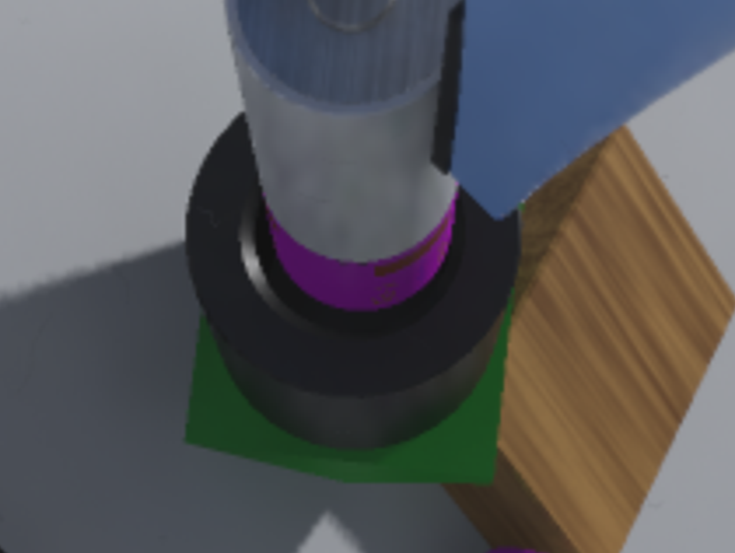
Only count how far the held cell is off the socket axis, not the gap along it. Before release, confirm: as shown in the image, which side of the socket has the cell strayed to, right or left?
Right

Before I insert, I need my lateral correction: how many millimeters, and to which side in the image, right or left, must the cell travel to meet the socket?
1 mm, left
